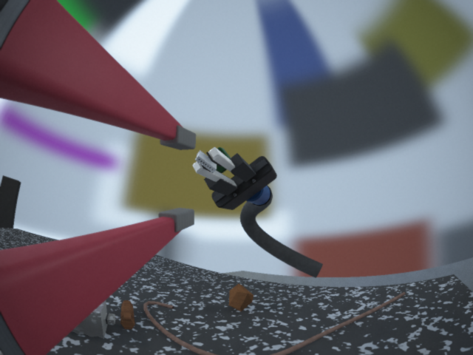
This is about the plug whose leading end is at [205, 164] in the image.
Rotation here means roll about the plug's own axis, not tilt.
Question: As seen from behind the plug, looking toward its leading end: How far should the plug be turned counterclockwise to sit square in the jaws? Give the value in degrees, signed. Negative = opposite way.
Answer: 12.7

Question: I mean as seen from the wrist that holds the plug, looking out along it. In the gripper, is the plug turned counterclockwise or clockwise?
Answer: Clockwise

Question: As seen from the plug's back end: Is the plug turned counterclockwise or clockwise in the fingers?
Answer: Clockwise

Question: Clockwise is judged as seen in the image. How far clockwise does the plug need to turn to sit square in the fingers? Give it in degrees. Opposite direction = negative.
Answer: 12.7
